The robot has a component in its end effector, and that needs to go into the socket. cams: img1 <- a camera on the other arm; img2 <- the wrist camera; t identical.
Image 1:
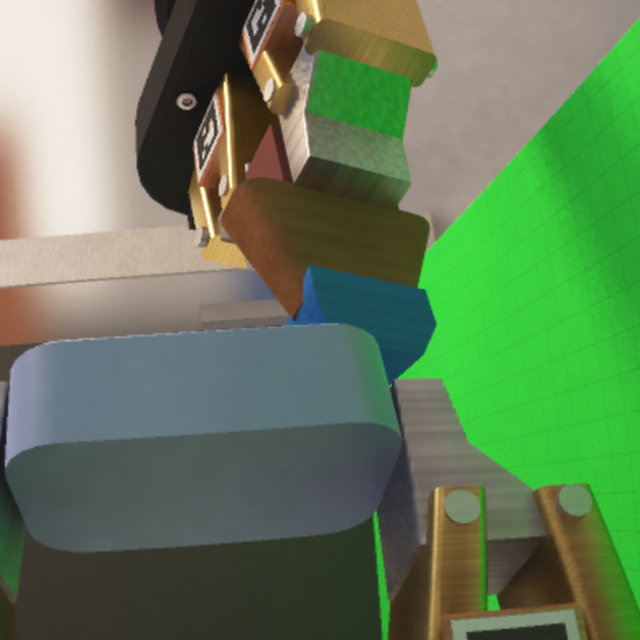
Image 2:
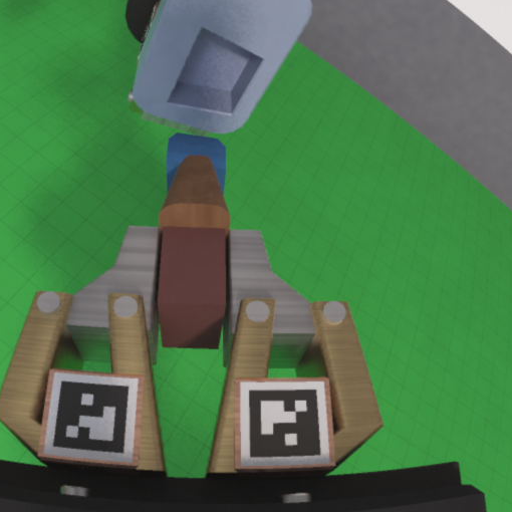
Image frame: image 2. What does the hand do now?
Roll the component 19° clockwise, as seen from its rear end. Move the component 4 mm right and 21 mm to the near side. Then push it straight in.
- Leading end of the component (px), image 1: (364, 367)
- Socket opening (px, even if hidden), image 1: (239, 404)
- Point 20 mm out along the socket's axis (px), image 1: (226, 301)
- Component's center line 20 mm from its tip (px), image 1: (342, 275)
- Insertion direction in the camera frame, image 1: [0.08, 0.79, -0.60]
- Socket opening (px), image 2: (215, 78)
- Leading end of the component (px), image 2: (196, 154)
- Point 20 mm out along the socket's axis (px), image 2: (215, 132)
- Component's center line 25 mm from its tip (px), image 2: (194, 230)
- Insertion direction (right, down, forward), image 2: [0.03, -0.78, 0.63]
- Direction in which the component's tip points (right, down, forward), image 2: [0.02, -0.78, 0.63]
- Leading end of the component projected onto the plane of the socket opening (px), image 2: (197, 136)
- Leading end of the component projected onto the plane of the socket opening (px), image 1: (373, 405)
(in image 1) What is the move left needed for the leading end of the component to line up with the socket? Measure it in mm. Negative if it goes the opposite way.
+20
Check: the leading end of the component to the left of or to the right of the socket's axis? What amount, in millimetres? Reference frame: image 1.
20 mm right
